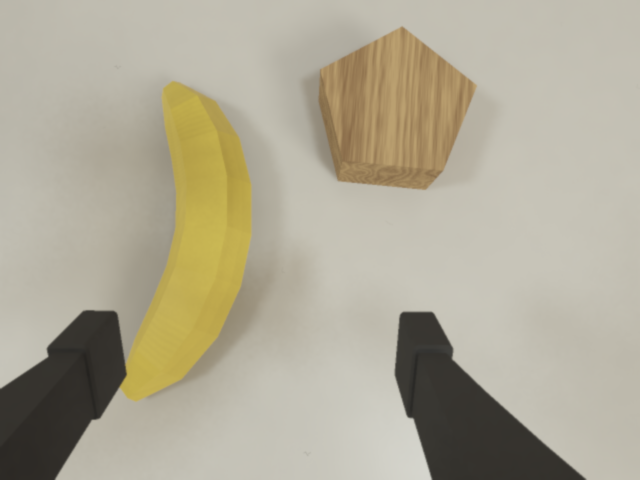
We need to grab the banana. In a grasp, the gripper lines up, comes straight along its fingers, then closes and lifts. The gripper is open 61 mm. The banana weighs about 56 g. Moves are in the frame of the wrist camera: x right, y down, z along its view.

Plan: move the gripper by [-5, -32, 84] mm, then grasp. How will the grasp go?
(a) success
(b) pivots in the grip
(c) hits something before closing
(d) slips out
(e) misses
c

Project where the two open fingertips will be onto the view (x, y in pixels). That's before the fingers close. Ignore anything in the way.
[203, 217] and [350, 218]

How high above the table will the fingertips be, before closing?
4 mm
